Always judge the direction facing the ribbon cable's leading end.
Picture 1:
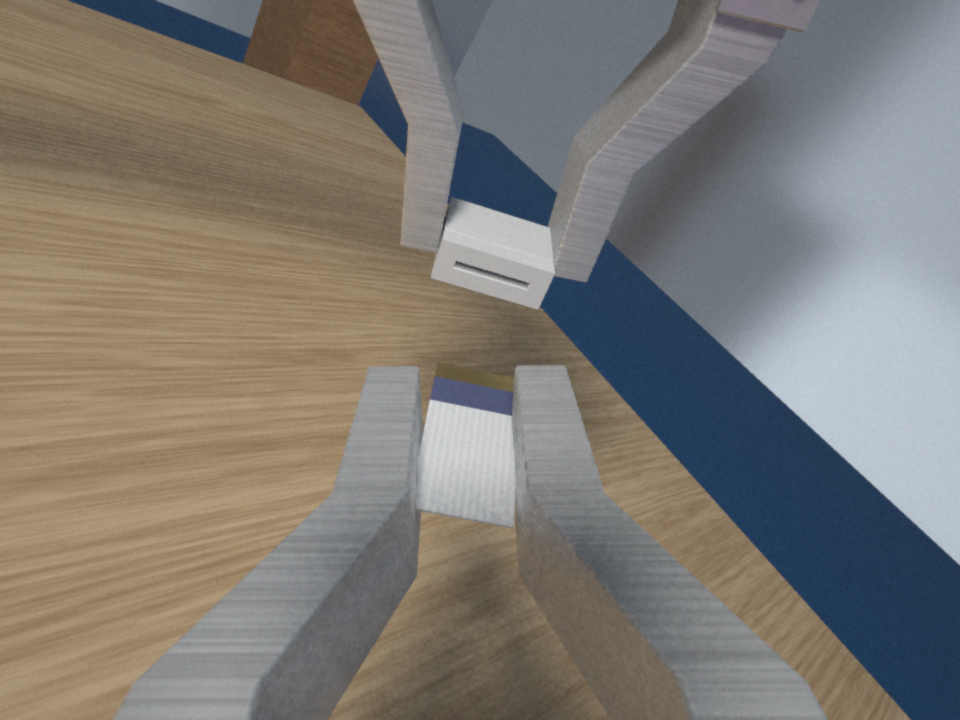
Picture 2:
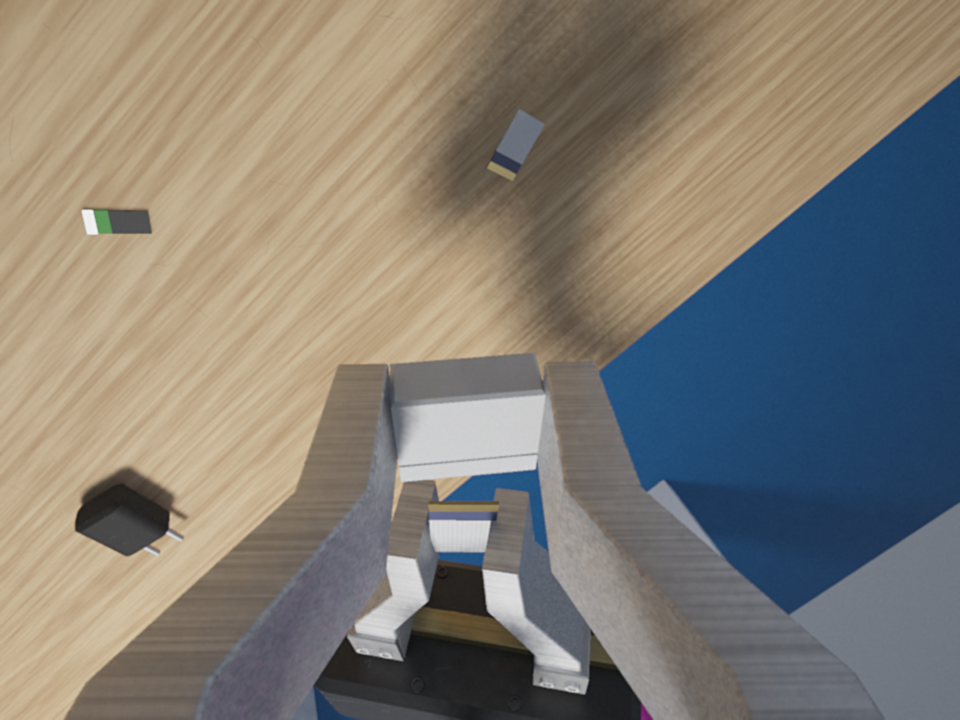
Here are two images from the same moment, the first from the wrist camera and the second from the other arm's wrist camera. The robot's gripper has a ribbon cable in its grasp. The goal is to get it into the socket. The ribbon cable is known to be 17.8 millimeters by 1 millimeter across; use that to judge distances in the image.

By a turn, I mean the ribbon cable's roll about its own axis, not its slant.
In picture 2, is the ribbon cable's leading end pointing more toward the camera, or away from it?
toward
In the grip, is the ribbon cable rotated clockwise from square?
no
